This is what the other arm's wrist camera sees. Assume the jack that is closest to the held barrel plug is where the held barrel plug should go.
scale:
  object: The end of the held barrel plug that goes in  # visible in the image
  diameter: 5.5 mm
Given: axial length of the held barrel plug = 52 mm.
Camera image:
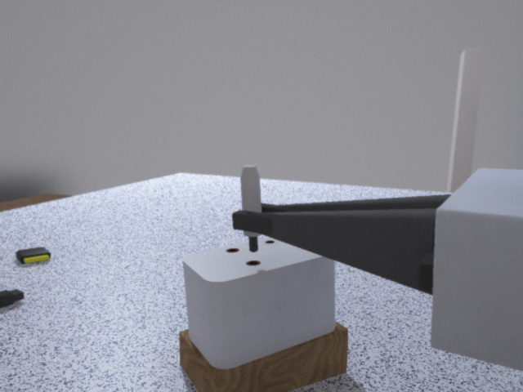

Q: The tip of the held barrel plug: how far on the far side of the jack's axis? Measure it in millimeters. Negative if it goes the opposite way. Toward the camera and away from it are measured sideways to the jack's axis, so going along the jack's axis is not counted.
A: -1
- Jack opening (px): [253, 263]
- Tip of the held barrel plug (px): [253, 251]
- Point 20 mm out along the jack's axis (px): [251, 232]
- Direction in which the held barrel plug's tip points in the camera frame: [0.05, 0.98, 0.21]
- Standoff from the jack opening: 8 mm
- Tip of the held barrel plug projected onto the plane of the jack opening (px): [254, 263]
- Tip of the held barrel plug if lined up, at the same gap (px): [252, 251]
